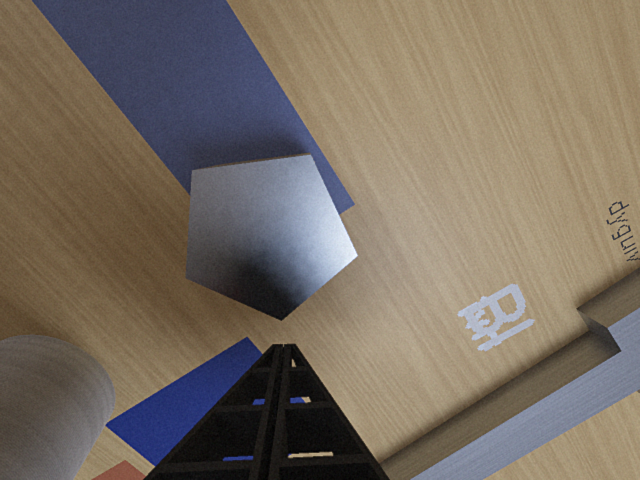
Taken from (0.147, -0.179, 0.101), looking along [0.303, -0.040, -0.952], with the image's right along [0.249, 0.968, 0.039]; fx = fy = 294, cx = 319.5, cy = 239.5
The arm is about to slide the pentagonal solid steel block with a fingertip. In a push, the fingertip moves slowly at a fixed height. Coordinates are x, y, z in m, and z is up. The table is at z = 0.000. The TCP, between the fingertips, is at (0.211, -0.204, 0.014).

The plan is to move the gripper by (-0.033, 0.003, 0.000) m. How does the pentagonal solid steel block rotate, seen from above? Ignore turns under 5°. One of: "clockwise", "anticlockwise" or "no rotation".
no rotation

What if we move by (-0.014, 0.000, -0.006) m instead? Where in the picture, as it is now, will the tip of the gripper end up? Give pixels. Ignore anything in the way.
(272, 306)
